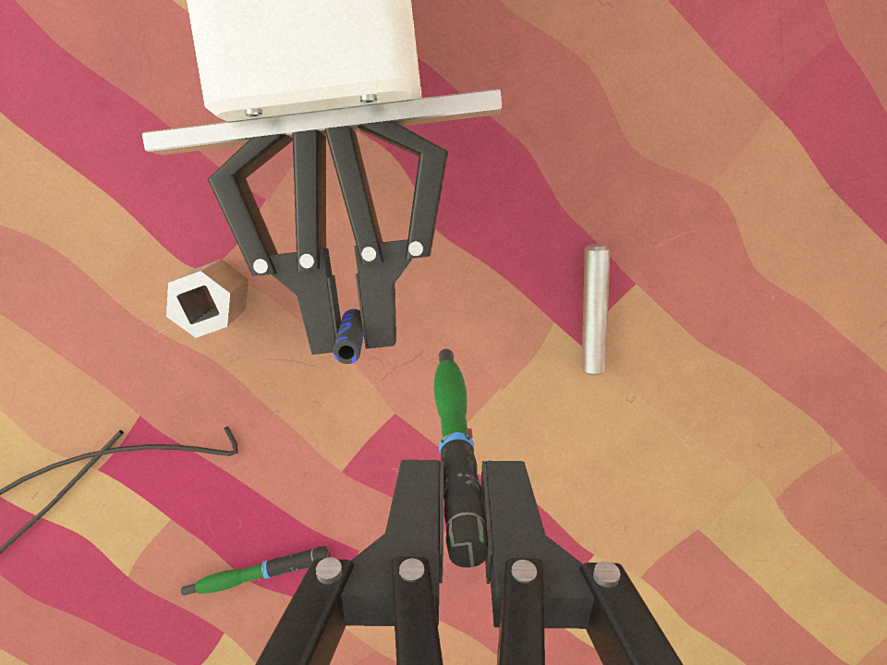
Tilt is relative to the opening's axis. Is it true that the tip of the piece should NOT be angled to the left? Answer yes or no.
yes
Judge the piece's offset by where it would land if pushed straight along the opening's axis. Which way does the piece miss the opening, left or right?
right
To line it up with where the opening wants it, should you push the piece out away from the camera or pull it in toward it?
Push out
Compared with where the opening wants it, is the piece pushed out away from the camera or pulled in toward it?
Pulled in
